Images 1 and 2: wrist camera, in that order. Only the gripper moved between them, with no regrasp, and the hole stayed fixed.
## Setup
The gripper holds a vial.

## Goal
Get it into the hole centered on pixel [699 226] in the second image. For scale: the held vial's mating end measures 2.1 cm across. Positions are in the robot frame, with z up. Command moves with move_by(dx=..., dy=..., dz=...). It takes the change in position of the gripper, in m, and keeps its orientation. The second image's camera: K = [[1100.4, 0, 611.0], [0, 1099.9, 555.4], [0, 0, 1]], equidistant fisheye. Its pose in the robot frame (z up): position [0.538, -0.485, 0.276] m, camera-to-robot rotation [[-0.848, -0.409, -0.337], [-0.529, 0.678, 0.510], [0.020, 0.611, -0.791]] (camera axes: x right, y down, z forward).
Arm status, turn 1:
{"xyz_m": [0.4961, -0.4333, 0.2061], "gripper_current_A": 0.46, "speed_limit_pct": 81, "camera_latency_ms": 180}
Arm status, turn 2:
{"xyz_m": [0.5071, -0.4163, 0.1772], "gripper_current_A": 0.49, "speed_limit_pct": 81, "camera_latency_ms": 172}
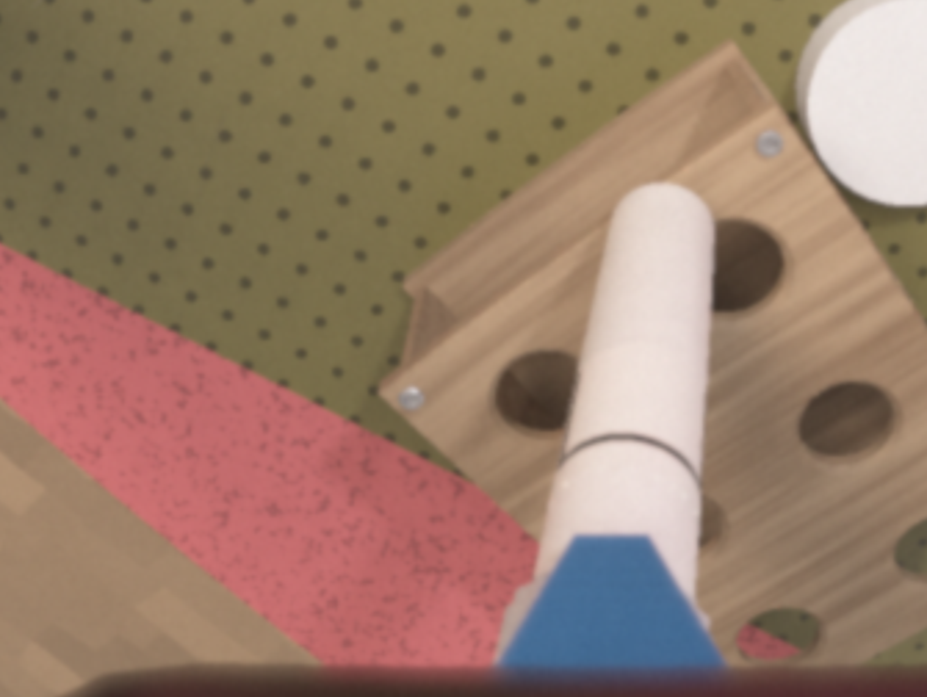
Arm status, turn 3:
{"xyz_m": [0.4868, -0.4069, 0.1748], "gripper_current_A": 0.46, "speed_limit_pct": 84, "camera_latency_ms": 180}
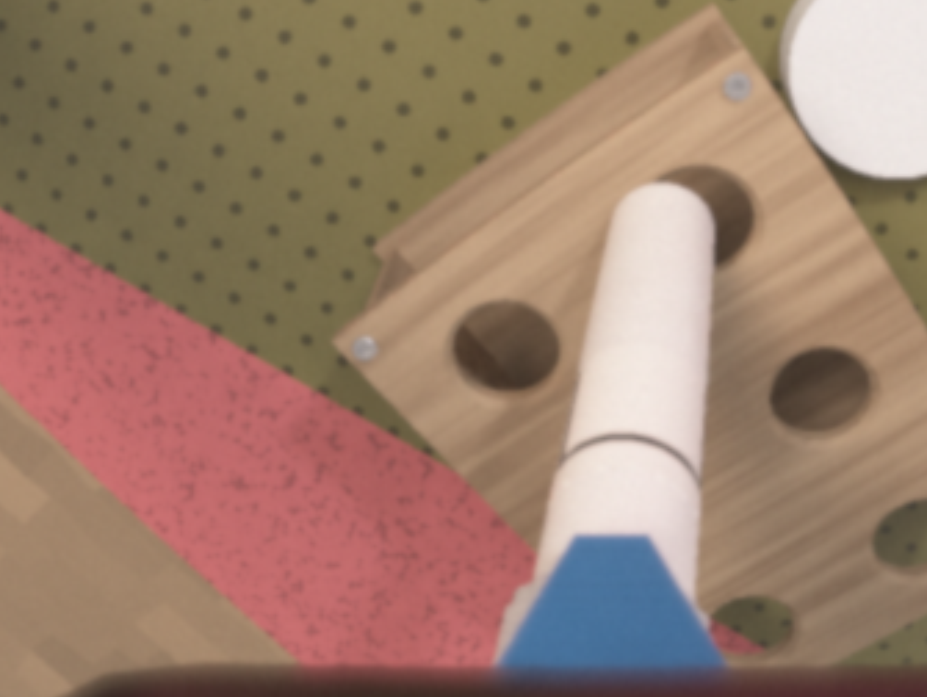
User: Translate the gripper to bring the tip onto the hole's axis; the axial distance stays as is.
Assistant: move_by(dx=-0.0067, dy=-0.0038, dz=0.0000)
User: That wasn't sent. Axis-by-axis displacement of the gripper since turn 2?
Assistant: [-0.0203, 0.0094, -0.0024]
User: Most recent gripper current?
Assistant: 0.46 A
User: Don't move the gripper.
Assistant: move_by(dx=0.0000, dy=0.0000, dz=0.0000)
